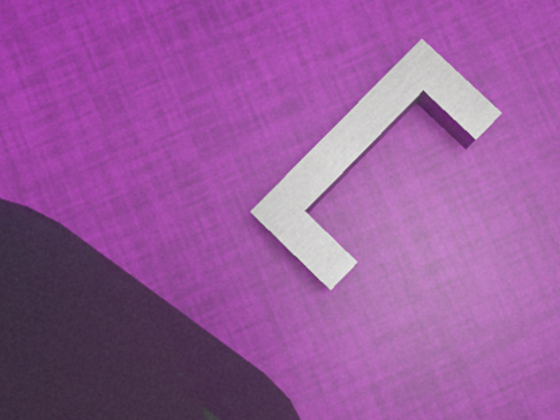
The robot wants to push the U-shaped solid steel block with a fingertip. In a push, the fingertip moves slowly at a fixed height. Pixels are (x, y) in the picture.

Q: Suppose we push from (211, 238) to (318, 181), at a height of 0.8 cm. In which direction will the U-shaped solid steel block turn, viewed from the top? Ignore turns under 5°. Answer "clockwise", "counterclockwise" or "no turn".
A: no turn
